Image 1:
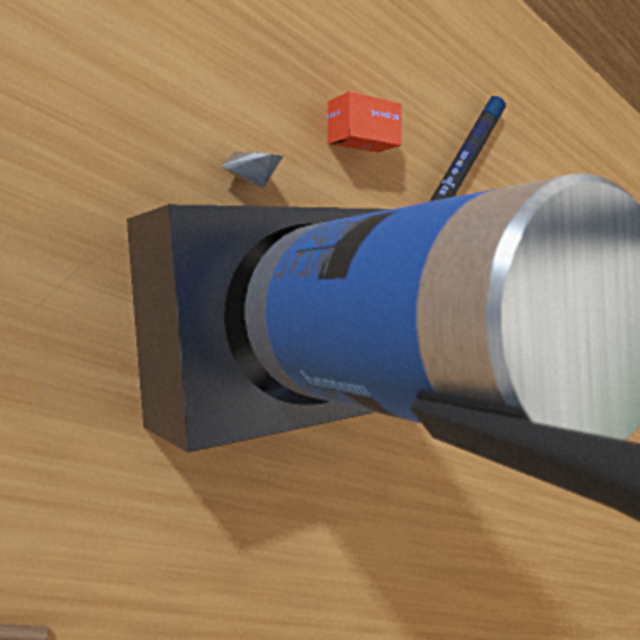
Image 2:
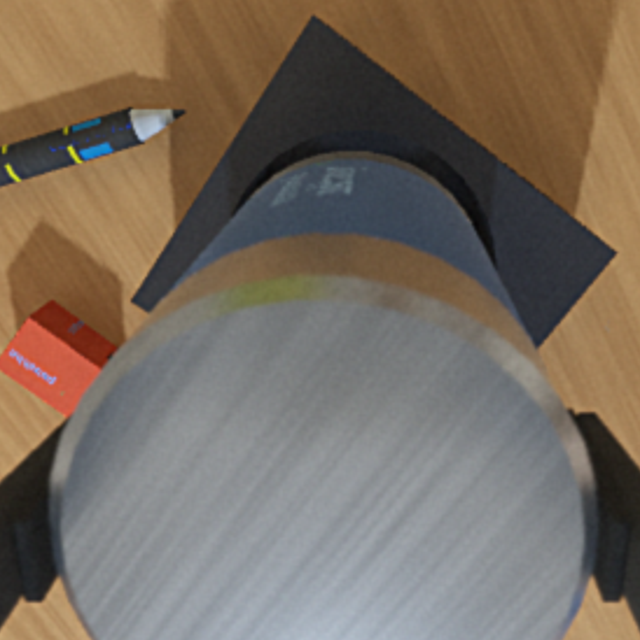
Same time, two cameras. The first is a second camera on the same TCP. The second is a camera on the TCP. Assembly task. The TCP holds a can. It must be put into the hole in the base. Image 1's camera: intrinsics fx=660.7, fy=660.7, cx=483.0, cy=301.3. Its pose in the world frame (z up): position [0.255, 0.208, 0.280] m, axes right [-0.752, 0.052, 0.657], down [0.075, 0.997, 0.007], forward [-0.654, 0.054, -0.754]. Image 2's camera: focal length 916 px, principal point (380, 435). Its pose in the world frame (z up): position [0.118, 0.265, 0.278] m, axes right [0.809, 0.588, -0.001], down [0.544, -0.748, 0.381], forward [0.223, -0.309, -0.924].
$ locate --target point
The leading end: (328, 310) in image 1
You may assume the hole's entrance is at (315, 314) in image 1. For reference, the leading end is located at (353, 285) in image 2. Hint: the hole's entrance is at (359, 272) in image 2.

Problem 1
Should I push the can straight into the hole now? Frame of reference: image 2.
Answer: Yes. It's lined up and straight, so push it straight in.
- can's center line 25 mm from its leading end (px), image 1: (364, 311)
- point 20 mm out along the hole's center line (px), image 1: (342, 315)
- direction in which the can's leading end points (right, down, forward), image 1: [-0.65, 0.00, 0.76]
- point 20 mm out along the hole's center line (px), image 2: (357, 292)
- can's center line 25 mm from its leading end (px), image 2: (350, 314)
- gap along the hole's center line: 9.5 mm
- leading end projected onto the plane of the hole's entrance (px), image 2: (354, 277)
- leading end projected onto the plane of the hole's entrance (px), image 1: (316, 310)
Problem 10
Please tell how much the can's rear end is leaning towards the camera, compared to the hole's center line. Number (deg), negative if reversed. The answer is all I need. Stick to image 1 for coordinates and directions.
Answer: 0.5
